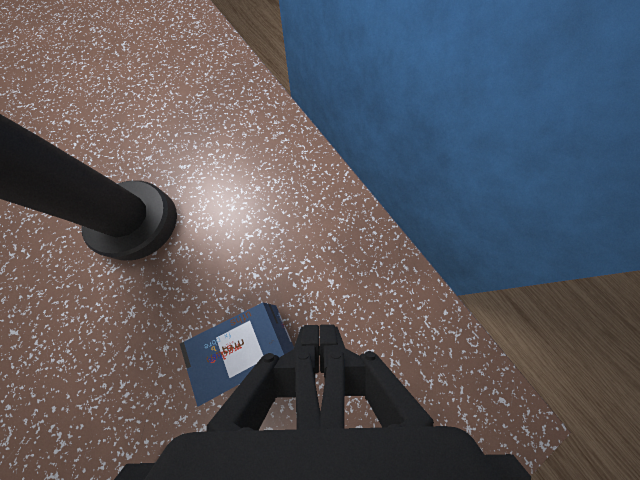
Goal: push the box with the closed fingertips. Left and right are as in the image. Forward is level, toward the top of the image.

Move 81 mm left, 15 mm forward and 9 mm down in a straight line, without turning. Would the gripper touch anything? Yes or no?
No
